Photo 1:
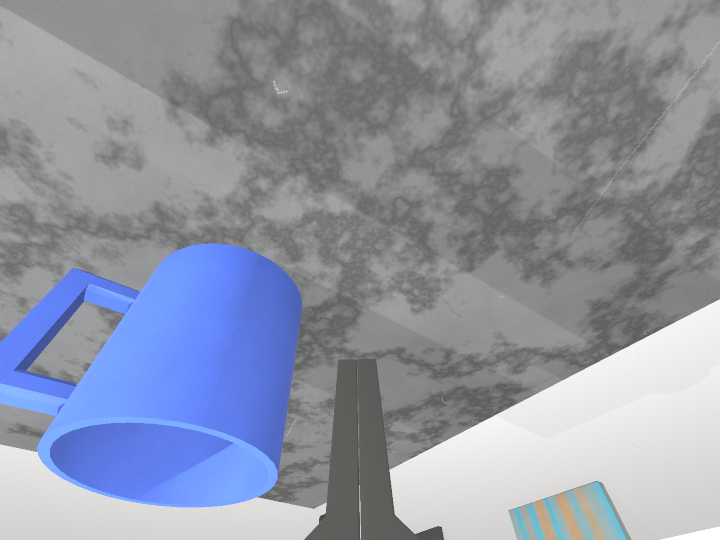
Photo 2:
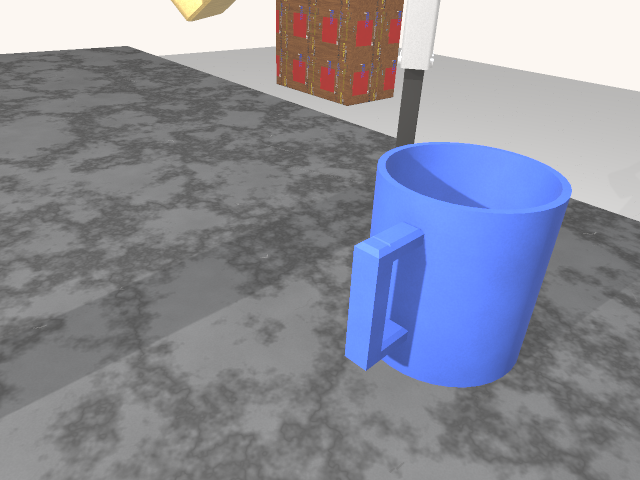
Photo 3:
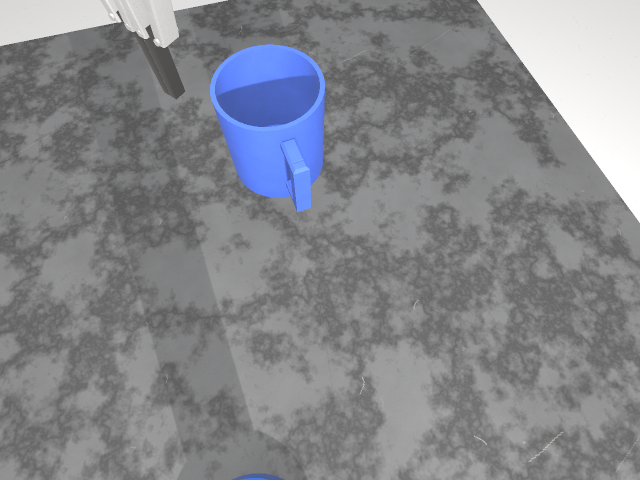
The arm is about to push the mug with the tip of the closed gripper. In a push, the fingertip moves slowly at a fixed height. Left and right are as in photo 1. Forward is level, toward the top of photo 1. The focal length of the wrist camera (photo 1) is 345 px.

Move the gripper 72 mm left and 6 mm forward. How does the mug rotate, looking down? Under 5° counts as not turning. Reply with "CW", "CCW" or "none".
CCW

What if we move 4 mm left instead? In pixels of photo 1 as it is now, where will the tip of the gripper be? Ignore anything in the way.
[347, 367]

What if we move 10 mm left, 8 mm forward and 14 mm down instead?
[329, 325]
